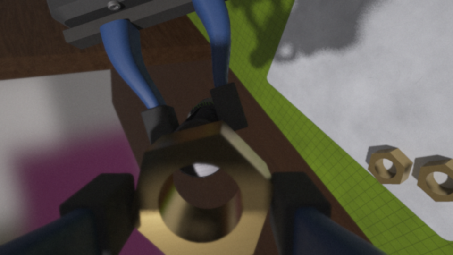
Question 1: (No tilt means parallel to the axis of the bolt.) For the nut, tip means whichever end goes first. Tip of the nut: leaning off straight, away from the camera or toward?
Toward
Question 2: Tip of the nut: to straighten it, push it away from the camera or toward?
Away
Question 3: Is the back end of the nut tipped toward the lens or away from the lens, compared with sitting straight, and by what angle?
Away from the lens, 2°
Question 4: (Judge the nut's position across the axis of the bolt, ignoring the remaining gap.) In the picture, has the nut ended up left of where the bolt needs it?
No
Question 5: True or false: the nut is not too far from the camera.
False
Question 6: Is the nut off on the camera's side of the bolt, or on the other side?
the other side
